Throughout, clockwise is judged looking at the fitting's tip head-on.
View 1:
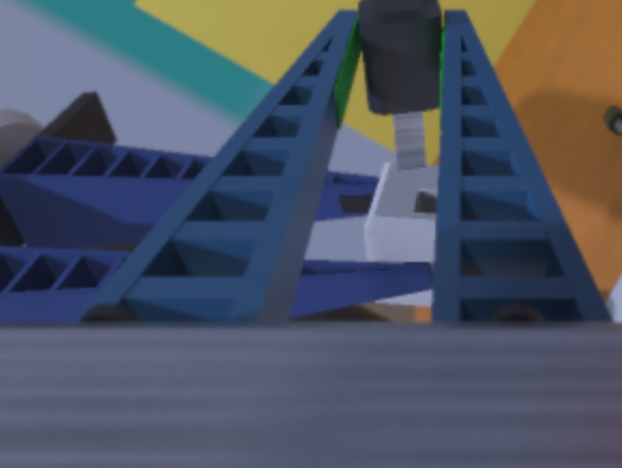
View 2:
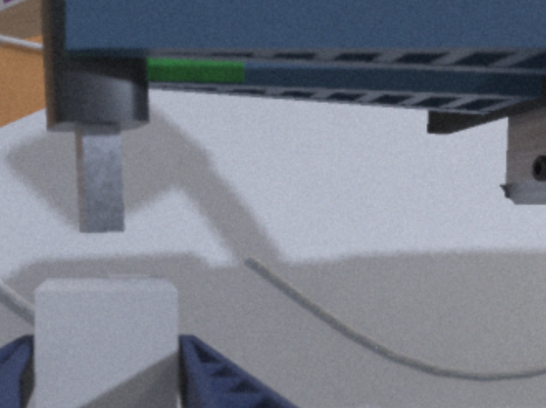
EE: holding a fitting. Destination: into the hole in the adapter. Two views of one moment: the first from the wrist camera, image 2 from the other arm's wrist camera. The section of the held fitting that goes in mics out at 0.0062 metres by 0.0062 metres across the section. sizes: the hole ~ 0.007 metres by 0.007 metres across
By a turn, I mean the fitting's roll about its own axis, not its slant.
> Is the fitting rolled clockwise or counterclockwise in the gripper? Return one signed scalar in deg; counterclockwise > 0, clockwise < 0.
-9
